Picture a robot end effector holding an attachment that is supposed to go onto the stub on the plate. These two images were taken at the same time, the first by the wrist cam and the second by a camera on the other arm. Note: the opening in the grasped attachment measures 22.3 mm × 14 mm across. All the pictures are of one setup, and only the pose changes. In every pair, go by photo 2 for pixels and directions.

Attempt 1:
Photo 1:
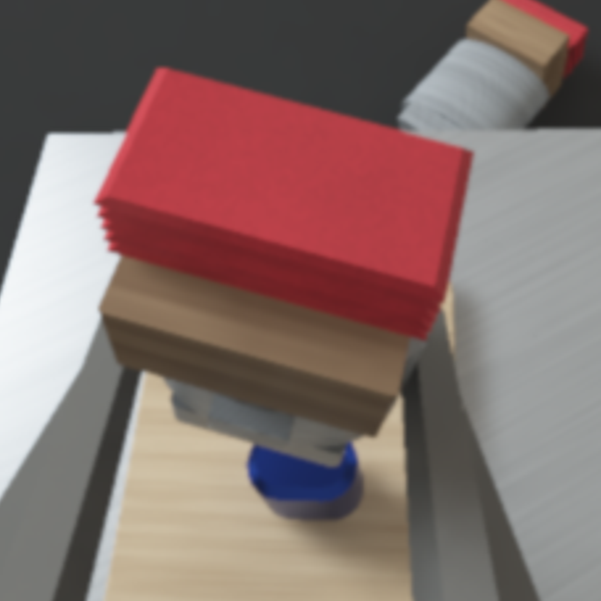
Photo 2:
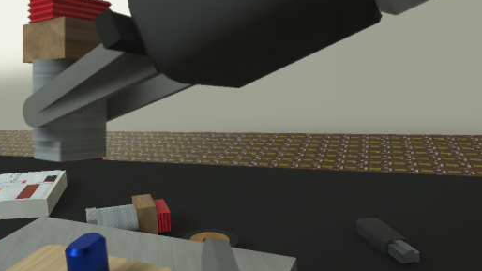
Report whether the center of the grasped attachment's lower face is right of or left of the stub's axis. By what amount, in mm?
left, 1.9 mm
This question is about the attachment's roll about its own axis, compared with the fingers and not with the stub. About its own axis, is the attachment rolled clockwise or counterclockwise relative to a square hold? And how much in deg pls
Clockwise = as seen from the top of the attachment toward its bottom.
clockwise, 12°
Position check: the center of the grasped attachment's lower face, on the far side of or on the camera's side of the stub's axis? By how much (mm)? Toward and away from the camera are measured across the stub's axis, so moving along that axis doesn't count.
far side, 1.5 mm
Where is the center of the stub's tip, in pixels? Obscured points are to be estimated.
(85, 240)

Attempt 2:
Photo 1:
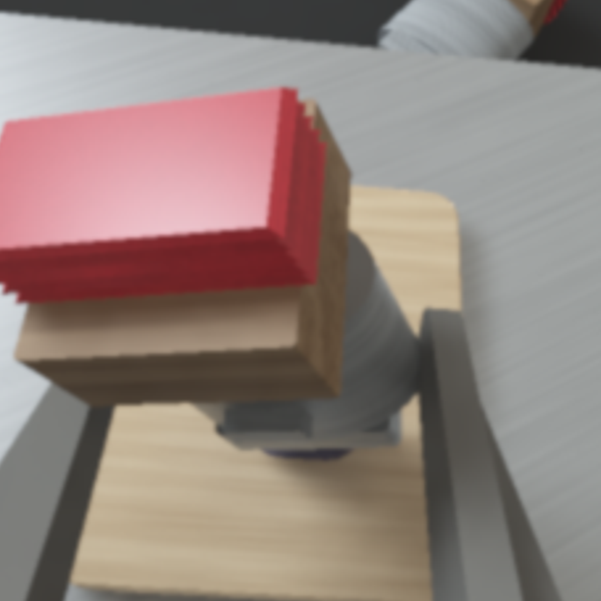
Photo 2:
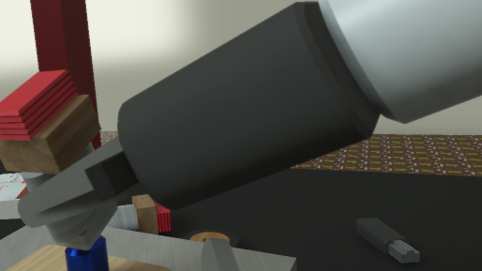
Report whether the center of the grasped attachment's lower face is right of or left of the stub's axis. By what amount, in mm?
right, 1.8 mm
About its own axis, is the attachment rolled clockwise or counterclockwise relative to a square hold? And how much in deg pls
0°
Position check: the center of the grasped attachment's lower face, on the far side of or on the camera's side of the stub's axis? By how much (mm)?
camera's side, 0.3 mm
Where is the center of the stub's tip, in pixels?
(85, 240)

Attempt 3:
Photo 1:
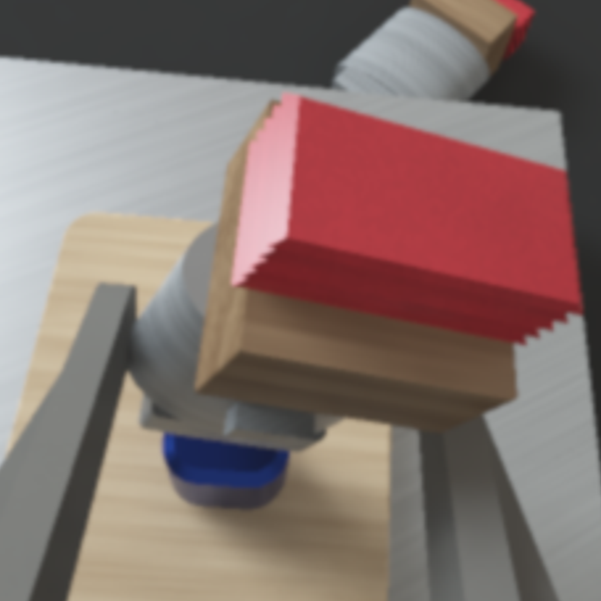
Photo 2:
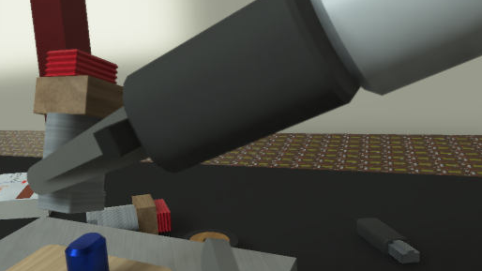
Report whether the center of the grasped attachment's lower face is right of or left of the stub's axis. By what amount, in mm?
left, 4.3 mm
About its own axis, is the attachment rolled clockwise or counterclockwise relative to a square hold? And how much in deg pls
0°
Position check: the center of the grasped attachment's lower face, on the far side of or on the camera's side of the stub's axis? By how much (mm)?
far side, 3.7 mm
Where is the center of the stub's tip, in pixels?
(85, 240)
